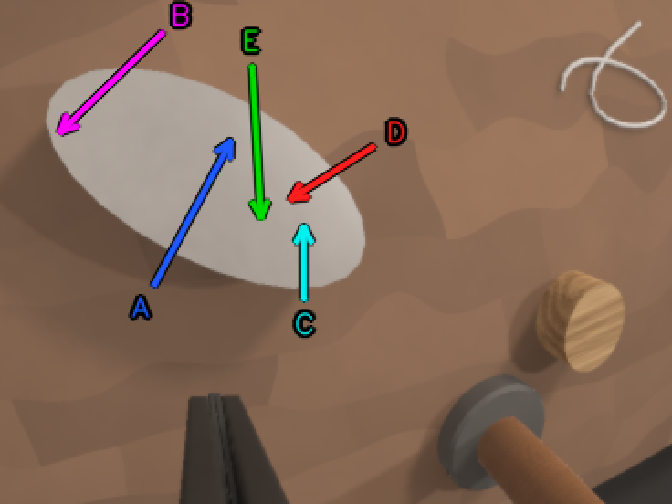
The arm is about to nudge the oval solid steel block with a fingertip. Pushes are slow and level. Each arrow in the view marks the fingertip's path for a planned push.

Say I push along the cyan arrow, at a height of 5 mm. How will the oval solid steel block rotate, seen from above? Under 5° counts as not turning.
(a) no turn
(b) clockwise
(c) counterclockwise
c
